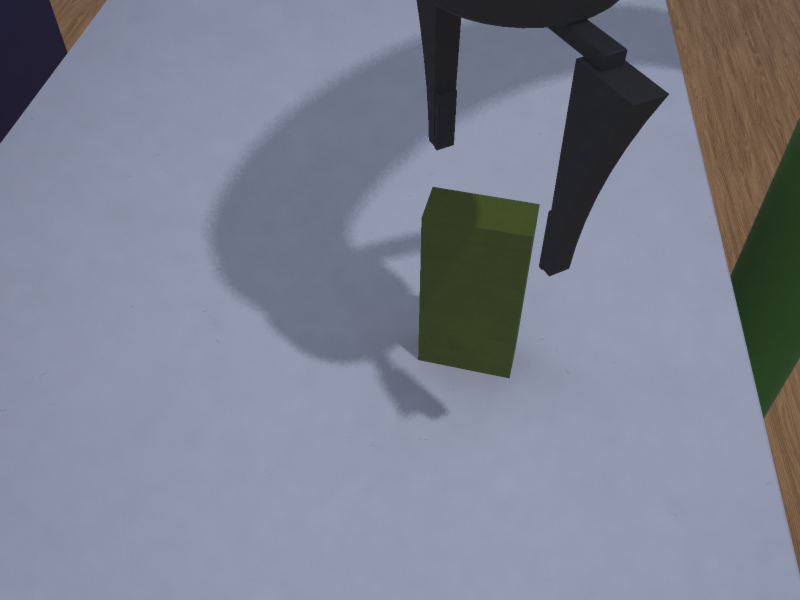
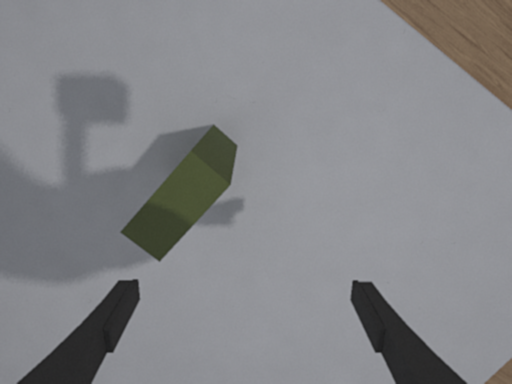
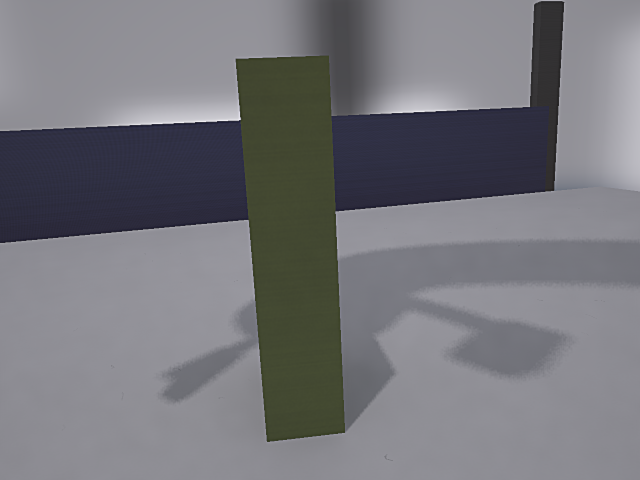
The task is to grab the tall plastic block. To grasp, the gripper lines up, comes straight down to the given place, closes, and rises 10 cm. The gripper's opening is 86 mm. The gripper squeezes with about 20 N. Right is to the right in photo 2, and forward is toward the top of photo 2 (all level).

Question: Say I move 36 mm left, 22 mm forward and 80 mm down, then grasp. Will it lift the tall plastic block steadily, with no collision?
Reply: Yes

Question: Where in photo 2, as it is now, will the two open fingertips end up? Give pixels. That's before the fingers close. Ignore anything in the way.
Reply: [116, 182] and [258, 184]

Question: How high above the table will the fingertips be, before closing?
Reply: 78 mm

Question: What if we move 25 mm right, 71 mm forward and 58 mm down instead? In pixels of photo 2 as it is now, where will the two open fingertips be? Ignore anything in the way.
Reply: [210, 101] and [379, 104]

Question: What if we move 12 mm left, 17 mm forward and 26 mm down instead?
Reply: [127, 224] and [313, 226]

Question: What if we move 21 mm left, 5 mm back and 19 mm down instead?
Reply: [107, 275] and [294, 276]

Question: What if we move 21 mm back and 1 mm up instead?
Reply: [143, 335] and [348, 335]

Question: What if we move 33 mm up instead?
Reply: [108, 347] and [379, 347]

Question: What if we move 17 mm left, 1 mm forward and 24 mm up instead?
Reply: [69, 325] and [322, 326]

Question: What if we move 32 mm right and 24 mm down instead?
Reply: [222, 259] and [402, 260]

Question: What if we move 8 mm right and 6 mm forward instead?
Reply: [157, 276] and [370, 277]
